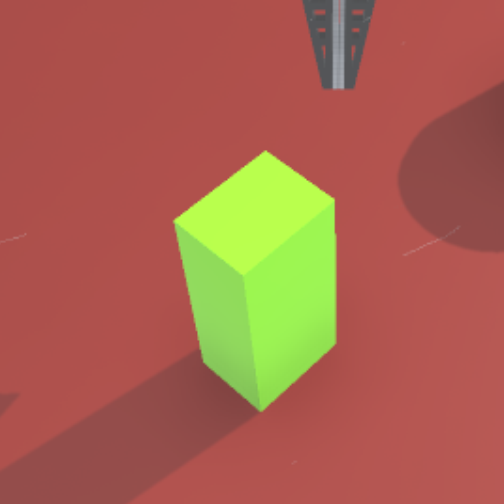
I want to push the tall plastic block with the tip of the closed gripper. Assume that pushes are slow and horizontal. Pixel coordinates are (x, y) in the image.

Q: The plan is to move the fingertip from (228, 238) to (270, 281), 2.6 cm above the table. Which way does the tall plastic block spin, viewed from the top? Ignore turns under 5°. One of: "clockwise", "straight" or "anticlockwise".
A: clockwise
